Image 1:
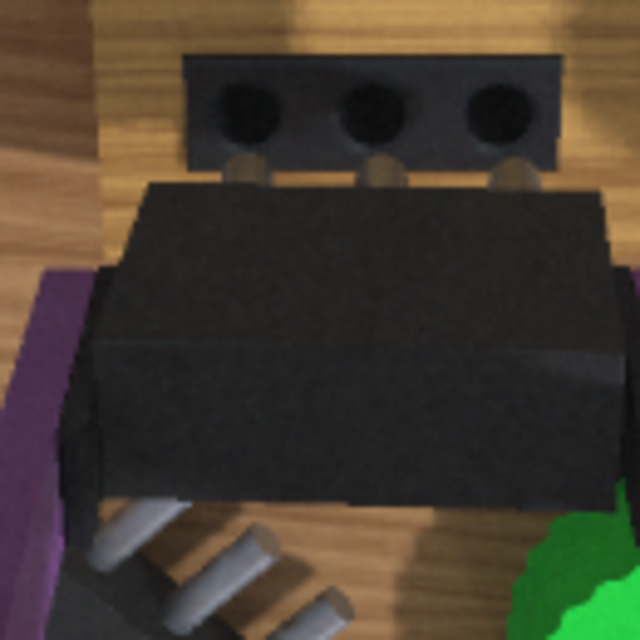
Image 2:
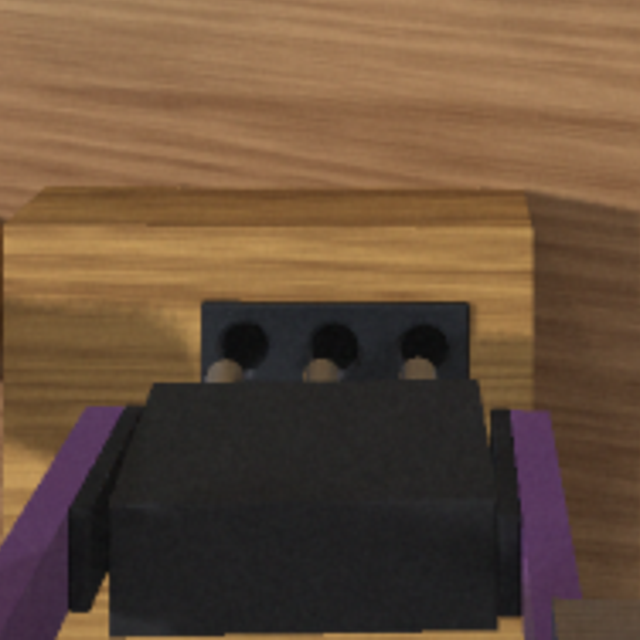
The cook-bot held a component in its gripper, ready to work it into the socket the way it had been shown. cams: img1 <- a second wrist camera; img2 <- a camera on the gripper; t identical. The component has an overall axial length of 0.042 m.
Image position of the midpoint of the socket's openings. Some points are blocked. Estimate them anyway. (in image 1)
(372, 118)
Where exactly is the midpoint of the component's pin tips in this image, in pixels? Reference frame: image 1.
(381, 179)
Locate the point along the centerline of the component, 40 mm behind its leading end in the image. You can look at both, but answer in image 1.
(358, 414)
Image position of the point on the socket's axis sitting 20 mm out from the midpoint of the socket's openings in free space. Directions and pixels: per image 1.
(373, 217)
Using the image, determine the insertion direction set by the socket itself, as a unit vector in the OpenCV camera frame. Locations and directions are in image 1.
[0.00, -0.37, 0.93]
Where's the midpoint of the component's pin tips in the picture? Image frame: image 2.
(321, 377)
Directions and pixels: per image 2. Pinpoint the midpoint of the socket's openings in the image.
(334, 349)
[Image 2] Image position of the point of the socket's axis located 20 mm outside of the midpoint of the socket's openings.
(321, 413)
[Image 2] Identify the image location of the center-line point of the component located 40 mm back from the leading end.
(304, 558)
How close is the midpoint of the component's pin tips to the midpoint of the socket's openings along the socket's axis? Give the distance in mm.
11 mm
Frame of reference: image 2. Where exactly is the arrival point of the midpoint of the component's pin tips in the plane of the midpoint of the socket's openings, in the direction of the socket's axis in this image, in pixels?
(329, 343)
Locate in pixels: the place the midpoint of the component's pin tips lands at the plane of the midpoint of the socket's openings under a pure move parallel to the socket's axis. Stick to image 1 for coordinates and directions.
(380, 126)
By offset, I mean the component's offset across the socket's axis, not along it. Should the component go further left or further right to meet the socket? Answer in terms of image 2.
right
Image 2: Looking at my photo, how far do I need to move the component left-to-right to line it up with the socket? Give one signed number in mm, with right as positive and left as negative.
+1 mm
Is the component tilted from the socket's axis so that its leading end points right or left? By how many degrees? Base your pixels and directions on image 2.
left, 3°
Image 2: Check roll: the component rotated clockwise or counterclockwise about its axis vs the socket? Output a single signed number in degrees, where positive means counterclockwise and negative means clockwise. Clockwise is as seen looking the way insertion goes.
0
